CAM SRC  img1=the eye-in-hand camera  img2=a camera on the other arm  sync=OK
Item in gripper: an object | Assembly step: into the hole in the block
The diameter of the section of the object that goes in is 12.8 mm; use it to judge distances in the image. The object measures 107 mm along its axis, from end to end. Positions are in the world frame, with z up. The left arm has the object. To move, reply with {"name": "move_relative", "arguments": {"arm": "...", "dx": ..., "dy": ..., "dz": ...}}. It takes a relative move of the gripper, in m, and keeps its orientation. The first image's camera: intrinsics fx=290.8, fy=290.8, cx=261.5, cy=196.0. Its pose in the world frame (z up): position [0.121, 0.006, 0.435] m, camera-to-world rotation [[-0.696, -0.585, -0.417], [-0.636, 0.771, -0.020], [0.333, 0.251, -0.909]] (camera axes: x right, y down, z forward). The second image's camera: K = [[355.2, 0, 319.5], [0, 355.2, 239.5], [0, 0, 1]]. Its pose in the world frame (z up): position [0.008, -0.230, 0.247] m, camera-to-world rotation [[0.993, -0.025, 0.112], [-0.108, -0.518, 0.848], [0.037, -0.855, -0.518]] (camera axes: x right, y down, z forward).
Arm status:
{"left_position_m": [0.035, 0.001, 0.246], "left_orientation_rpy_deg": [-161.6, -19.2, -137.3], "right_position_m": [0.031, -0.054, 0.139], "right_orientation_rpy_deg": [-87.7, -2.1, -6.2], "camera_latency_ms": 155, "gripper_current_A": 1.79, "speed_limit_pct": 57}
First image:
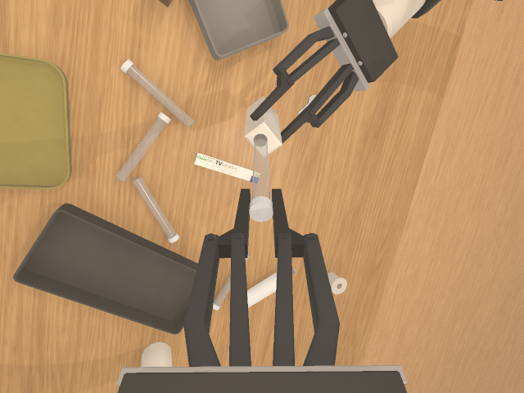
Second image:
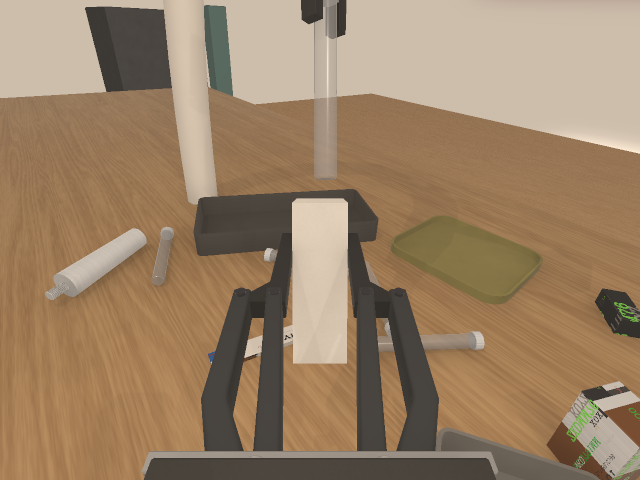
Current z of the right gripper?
0.139 m
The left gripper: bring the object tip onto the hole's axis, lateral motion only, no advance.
{"name": "move_relative", "arguments": {"arm": "left", "dx": 0.000, "dy": 0.000, "dz": 0.000}}
